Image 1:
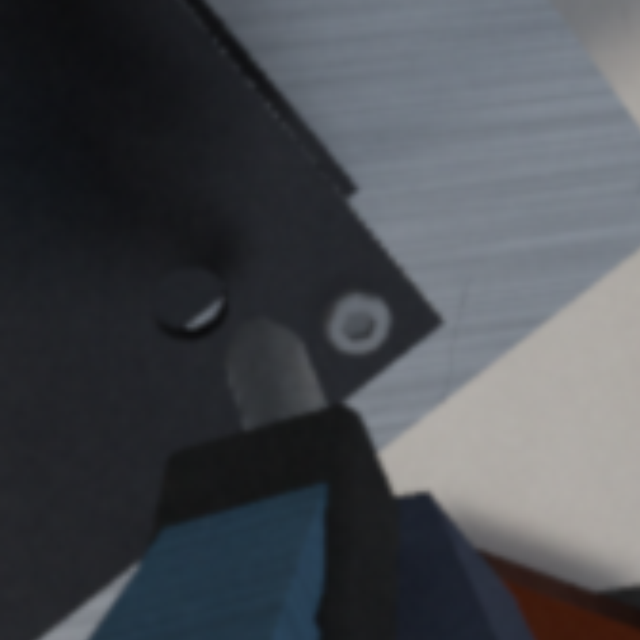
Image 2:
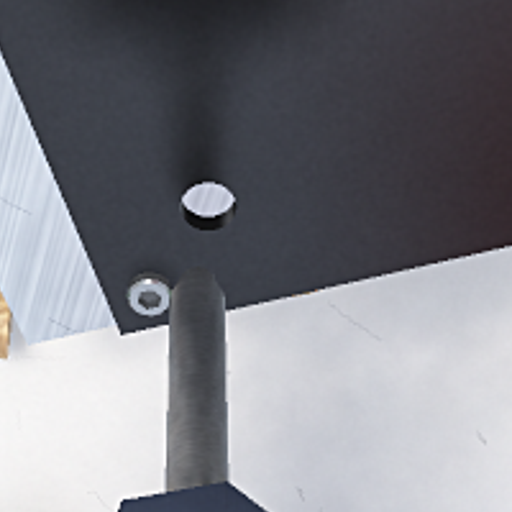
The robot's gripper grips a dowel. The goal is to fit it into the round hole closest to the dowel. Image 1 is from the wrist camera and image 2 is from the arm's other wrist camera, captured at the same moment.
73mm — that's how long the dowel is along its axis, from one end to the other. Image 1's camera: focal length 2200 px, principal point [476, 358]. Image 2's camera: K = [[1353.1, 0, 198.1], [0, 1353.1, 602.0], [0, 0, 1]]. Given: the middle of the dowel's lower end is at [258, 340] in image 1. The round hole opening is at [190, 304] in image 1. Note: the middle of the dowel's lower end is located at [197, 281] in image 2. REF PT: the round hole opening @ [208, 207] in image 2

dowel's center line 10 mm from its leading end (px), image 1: [278, 397]
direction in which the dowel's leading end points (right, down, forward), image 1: [-0.24, -0.42, 0.88]
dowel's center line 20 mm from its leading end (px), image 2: [197, 399]
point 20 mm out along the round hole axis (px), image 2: [209, 321]
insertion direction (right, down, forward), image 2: [0.00, -0.78, 0.63]
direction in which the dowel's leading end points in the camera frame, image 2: [0.00, -0.76, 0.65]
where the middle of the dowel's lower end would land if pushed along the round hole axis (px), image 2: [197, 235]
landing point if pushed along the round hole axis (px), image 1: [239, 299]

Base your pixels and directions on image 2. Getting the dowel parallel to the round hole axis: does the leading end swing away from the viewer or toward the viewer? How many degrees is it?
2° toward

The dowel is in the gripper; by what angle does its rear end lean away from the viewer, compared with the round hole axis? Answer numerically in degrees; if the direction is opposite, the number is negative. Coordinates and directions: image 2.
-2
